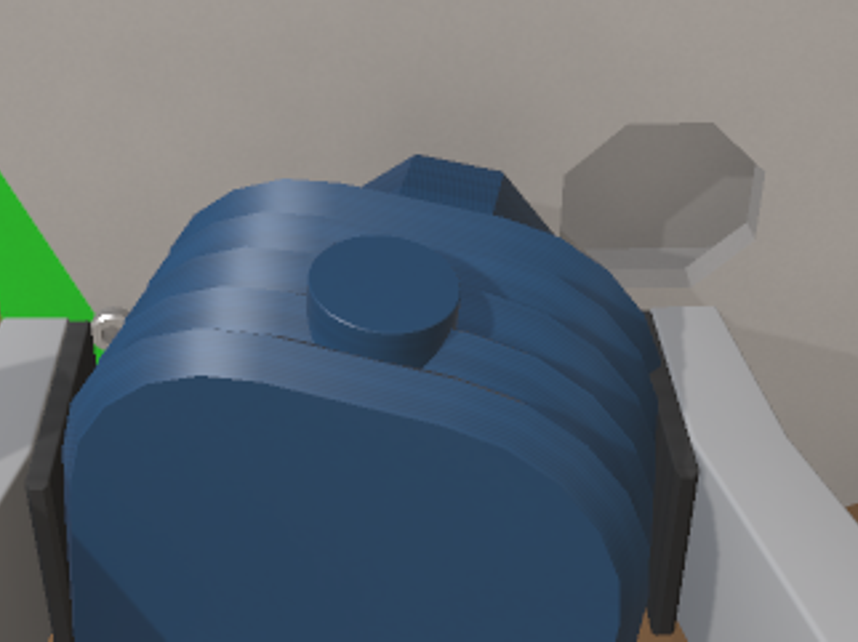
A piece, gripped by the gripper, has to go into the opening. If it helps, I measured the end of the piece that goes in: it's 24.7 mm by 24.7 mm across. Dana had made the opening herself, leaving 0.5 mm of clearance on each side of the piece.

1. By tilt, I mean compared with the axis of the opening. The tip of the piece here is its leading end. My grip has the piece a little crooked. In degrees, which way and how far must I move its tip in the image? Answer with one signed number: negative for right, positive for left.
14°
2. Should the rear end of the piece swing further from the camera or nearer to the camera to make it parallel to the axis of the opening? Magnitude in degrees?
5° further
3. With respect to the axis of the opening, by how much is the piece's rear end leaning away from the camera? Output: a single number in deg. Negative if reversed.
-5
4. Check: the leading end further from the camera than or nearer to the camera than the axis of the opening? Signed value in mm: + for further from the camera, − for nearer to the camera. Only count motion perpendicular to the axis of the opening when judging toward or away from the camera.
-12
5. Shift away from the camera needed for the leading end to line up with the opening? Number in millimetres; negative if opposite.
12
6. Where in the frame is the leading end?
(448, 247)
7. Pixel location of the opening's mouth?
(660, 208)
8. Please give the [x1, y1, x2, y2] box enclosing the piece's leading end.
[349, 157, 552, 331]
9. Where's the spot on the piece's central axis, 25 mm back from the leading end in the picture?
(402, 391)
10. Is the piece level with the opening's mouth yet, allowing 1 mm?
No
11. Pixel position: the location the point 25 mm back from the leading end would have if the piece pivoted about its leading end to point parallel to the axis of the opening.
(465, 401)
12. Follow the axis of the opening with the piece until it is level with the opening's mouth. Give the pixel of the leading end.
(440, 176)
